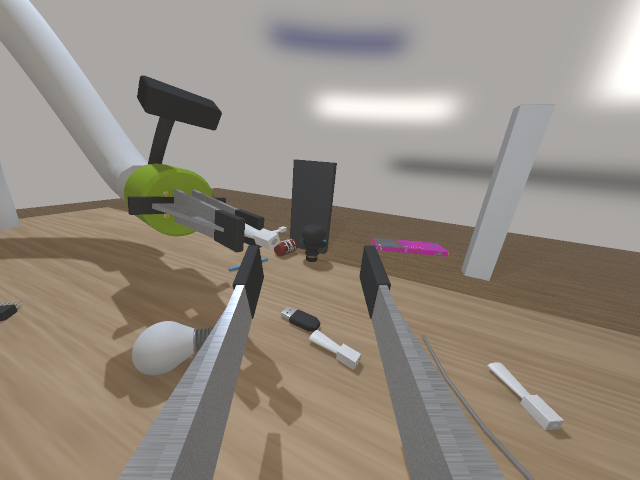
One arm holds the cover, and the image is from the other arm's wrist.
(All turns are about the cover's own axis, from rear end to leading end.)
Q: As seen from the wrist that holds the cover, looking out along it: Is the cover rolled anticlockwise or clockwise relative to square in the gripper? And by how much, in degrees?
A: Clockwise, 25°

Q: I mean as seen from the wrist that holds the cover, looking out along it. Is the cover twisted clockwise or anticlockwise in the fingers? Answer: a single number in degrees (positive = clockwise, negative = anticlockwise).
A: 25
